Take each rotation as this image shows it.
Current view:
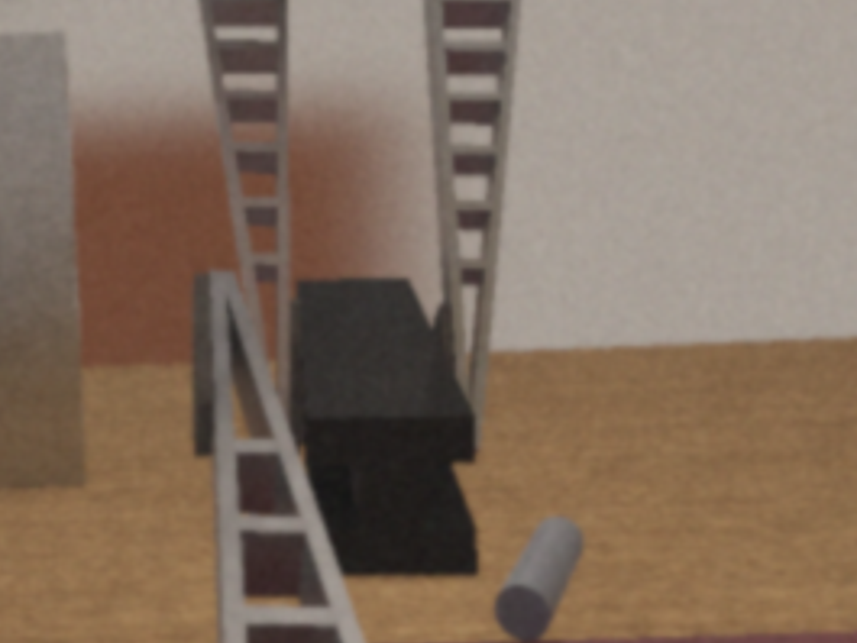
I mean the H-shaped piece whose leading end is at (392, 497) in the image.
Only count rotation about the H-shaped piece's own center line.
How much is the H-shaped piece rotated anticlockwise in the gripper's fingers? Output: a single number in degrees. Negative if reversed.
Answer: 3
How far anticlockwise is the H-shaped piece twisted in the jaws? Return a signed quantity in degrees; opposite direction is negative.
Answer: 3
